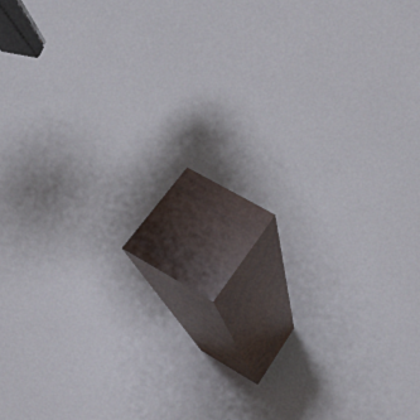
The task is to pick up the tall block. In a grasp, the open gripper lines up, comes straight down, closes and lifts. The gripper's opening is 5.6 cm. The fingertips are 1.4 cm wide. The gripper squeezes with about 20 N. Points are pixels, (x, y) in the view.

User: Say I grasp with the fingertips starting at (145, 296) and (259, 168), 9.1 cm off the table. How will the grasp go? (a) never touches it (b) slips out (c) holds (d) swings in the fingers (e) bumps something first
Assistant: c
